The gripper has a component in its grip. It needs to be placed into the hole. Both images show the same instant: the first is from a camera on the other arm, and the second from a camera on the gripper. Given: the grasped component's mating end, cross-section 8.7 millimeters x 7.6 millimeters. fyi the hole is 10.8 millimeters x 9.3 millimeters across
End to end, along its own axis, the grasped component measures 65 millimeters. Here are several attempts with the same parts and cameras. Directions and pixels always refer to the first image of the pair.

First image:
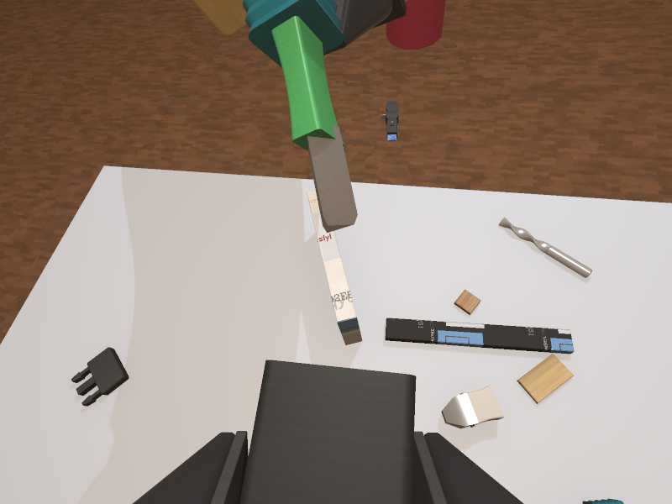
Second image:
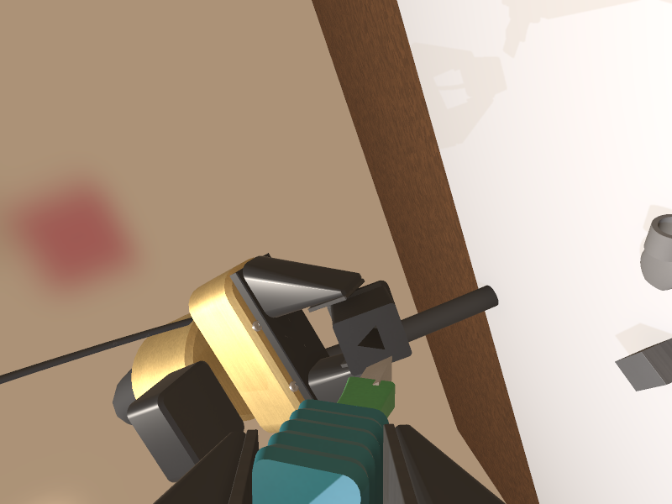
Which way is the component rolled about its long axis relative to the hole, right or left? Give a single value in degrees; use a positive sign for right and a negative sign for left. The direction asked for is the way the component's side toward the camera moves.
-20
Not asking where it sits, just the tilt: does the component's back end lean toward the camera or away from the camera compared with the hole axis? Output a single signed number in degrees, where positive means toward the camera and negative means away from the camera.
13
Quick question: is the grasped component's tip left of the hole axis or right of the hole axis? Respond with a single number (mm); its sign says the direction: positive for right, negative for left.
-5.3
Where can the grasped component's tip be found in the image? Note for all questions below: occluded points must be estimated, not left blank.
(336, 227)
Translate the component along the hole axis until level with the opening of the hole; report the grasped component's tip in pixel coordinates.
(317, 373)

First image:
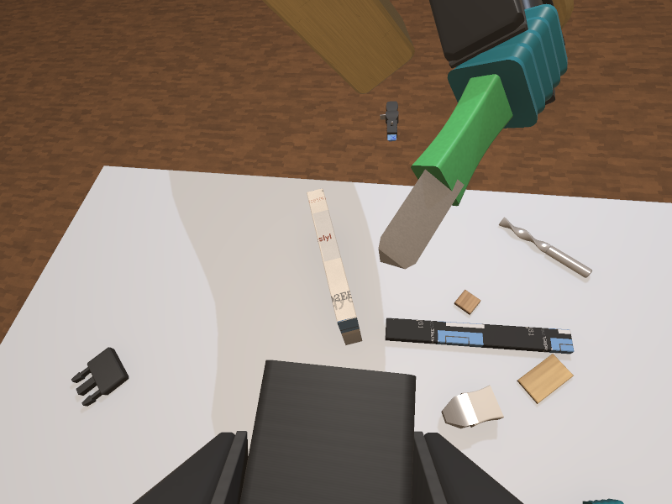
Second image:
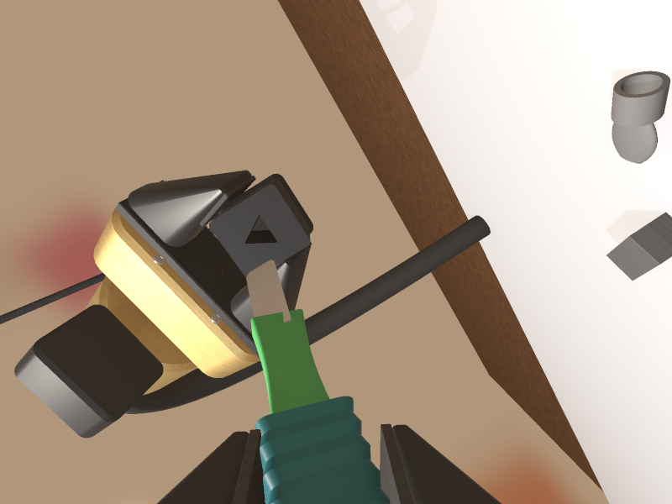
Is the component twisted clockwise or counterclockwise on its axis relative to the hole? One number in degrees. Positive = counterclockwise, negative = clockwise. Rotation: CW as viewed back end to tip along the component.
-31
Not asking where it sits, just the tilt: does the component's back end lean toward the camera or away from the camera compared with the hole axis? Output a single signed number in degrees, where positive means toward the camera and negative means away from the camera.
3
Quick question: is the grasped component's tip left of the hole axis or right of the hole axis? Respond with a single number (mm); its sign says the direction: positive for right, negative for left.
5.7
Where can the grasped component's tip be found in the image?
(387, 260)
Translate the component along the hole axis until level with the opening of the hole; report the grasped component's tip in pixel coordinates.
(379, 379)

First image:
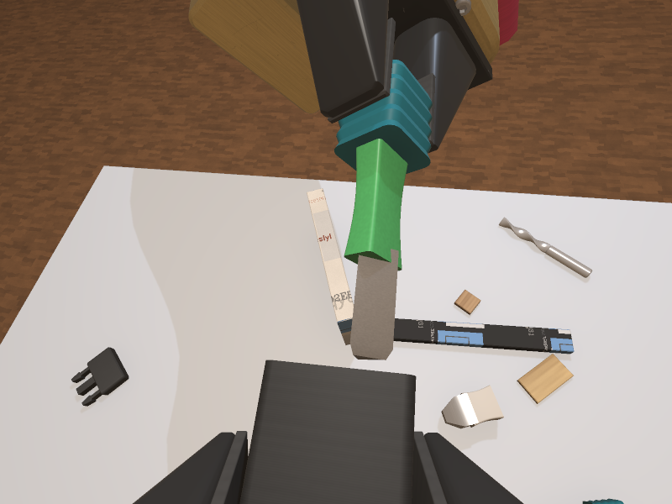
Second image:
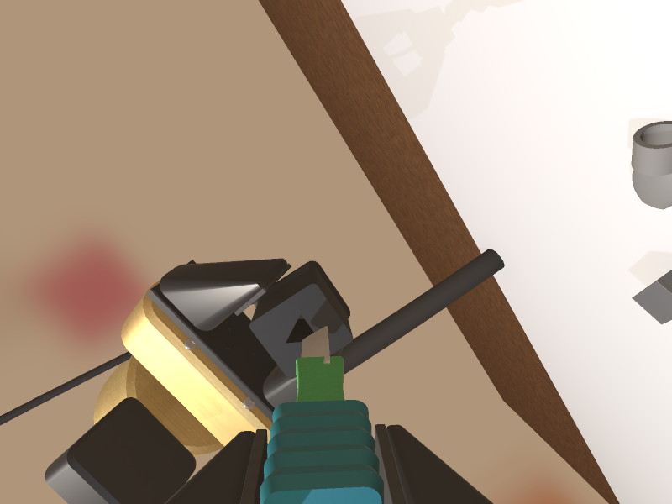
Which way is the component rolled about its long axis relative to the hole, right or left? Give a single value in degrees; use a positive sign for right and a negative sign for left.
-32
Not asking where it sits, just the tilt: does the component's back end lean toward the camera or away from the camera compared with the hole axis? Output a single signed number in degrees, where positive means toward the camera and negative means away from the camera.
2
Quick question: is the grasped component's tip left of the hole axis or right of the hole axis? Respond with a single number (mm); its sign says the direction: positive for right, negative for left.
3.1
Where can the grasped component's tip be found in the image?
(365, 358)
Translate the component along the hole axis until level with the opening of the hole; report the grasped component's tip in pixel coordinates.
(363, 380)

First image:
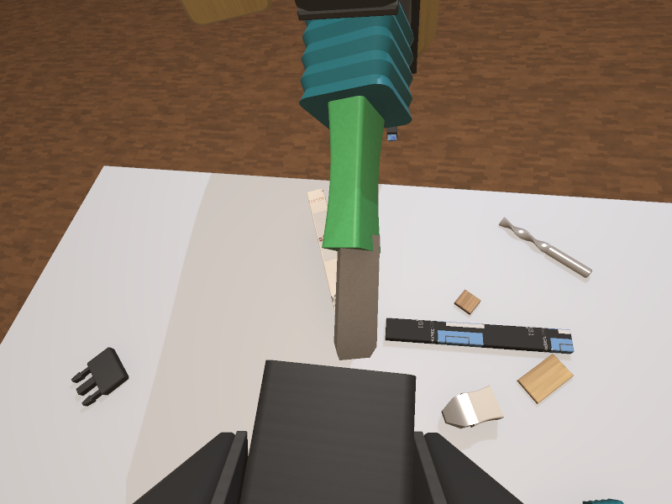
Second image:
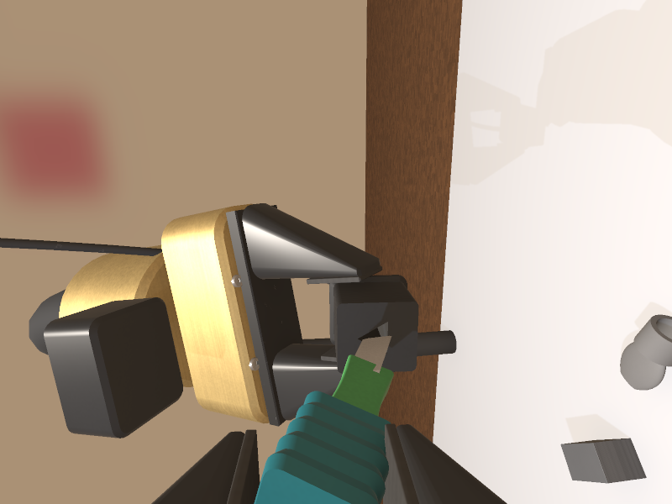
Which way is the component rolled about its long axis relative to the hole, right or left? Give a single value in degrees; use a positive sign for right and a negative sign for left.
-17
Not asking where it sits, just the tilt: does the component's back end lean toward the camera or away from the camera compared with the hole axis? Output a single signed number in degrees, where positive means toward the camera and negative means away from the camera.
18
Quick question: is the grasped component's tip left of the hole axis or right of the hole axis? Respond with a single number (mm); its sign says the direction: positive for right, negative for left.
0.0
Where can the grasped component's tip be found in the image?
(348, 357)
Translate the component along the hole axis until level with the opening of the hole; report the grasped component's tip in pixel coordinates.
(346, 376)
